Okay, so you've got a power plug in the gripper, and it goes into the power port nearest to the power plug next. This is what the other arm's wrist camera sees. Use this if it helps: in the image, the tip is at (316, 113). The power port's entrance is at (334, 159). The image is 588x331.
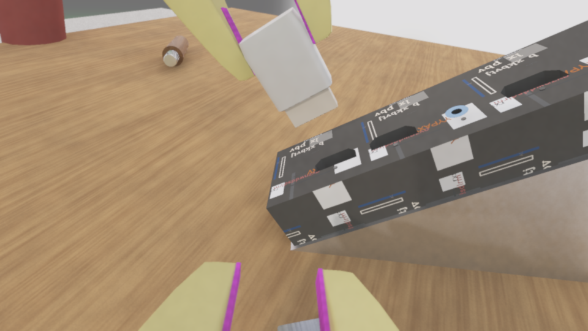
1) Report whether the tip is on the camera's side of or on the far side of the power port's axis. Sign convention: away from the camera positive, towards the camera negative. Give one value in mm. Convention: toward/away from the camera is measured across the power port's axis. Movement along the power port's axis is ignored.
0
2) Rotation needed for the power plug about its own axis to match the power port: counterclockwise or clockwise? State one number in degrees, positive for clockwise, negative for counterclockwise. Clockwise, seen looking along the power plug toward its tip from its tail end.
0
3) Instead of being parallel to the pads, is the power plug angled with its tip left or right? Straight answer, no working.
right
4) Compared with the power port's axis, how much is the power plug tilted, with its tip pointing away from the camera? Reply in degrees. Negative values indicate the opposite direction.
0
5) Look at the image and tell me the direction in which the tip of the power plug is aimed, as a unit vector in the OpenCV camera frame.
[0.50, 0.73, 0.46]
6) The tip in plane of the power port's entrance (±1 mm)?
no
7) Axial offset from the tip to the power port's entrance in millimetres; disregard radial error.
27 mm
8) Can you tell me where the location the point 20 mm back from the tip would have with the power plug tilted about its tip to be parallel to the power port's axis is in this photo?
(296, 75)
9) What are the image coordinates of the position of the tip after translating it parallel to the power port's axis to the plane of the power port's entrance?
(339, 157)
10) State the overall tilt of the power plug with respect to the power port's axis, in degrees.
2
